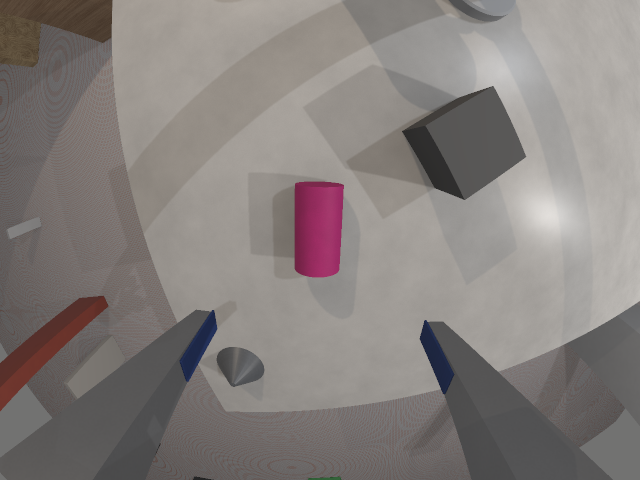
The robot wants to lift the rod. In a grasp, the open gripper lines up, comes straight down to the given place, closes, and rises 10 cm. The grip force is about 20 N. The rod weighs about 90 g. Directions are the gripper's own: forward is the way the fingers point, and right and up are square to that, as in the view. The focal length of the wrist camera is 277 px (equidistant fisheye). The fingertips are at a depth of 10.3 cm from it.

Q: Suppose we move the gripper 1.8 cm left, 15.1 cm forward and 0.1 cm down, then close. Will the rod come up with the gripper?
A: Yes

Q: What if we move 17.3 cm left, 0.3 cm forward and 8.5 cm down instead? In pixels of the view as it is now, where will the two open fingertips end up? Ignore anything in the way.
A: (53, 366) and (121, 396)

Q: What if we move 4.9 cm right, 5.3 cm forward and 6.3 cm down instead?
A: (328, 357) and (444, 355)
